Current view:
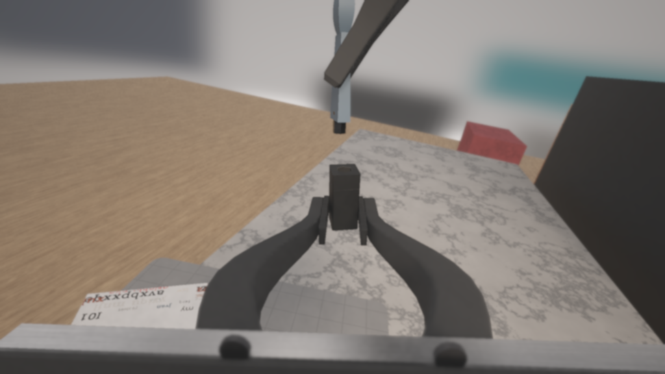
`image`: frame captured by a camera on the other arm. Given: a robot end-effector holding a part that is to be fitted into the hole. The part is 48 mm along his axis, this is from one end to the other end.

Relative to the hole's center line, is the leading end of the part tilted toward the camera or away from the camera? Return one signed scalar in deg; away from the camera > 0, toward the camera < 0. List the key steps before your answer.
If it were straight, the part would be seen about 75° from end-on
It's seen about 81° from end-on
Its tail end leans 81 - 75 = 6° away from the camera, so its leading end points toward the camera
=> -6

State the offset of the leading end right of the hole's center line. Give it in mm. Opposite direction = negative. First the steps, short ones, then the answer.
Leading end at (339,133), hole at (344,169)
Gap along the axis ≈ 12.8 mm
Pushed straight in, it lands at (338,165)
Its miss has a component of 6.0 px left
Scale that way ≈ 2.58 px/mm
Offset = 6.0 / 2.58 = 2.3 mm
=> -2.3

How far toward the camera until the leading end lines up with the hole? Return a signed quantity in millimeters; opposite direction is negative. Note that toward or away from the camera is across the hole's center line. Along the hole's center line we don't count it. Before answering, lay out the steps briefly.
Leading end at (339,133), hole at (344,169)
Gap along the axis ≈ 12.8 mm
Pushed straight in, it lands at (338,165)
Its miss has a component of 3.9 px away from the camera
Scale that way ≈ 0.94 px/mm
Offset = 3.9 / 0.94 = 4.1 mm
=> 4.1

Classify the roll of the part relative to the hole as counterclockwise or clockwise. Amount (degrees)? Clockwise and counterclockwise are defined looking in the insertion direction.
Can't tell exactly from this view: probably between 18° clockwise and 17° counterclockwise. I'd look again from closer, or from another side.
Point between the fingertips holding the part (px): (334,82)
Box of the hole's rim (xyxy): [337, 166, 351, 172]
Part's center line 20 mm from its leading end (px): (341,76)
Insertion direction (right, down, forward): [-0.01, 0.90, 0.43]
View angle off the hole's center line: 68°
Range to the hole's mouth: 11.5 cm
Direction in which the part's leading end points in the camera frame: [-0.03, 0.94, 0.33]
